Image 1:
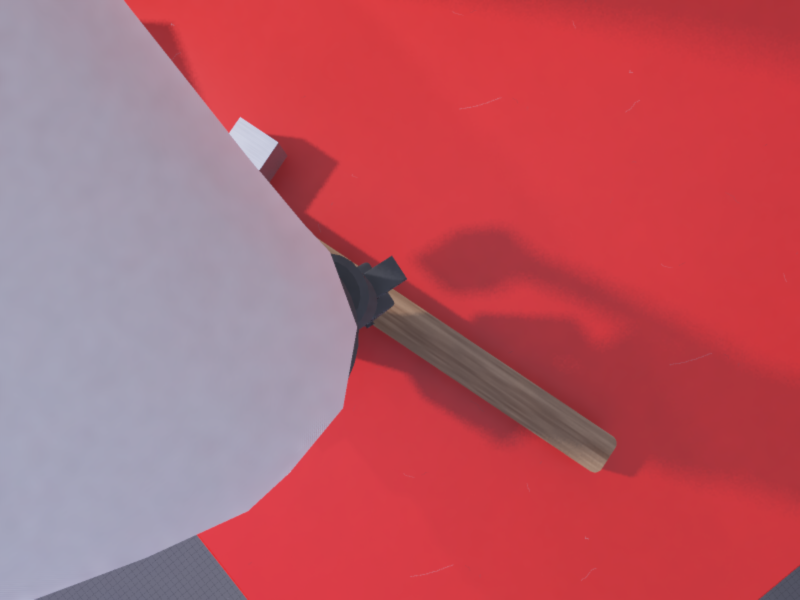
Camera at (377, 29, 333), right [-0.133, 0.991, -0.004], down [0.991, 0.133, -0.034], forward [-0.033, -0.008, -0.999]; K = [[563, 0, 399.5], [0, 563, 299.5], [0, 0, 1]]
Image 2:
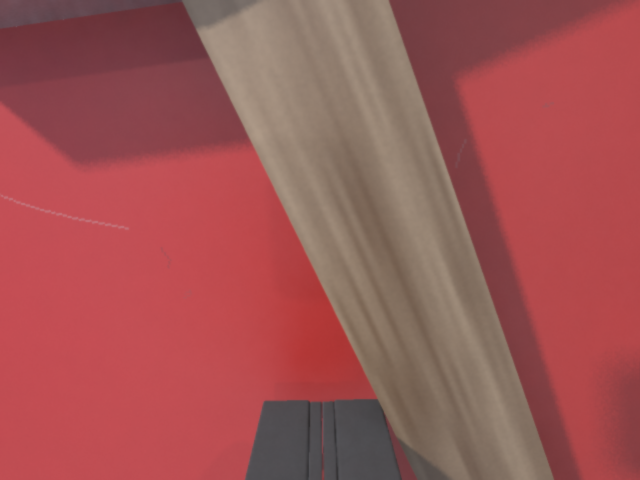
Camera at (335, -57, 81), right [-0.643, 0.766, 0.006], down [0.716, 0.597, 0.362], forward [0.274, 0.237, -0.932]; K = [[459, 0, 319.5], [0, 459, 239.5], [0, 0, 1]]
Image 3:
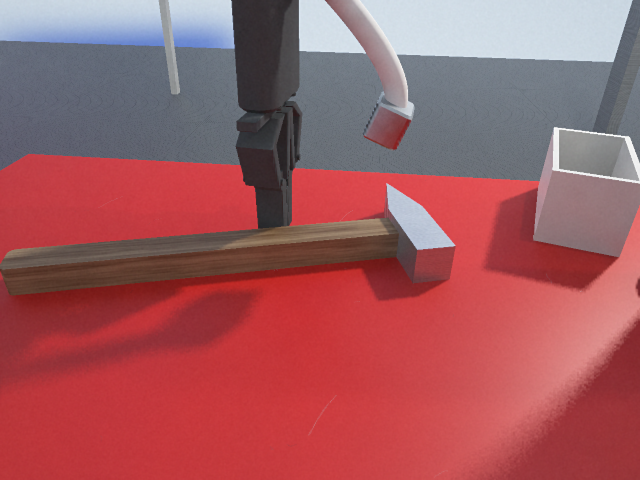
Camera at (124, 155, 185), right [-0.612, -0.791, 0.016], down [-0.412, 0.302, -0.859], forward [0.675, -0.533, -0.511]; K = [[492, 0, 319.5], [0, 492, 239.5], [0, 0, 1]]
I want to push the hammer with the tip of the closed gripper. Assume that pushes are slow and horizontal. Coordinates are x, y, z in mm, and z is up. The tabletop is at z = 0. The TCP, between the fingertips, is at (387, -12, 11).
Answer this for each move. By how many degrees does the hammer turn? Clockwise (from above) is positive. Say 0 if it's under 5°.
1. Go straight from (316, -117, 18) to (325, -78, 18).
0
